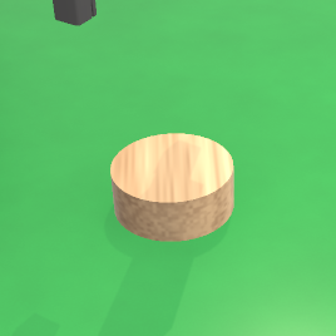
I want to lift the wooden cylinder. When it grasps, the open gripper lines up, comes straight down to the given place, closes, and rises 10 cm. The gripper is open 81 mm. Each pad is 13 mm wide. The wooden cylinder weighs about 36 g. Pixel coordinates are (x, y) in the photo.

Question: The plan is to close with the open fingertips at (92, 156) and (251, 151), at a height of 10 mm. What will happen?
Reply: A finger catches its edge, and pushes it aside.
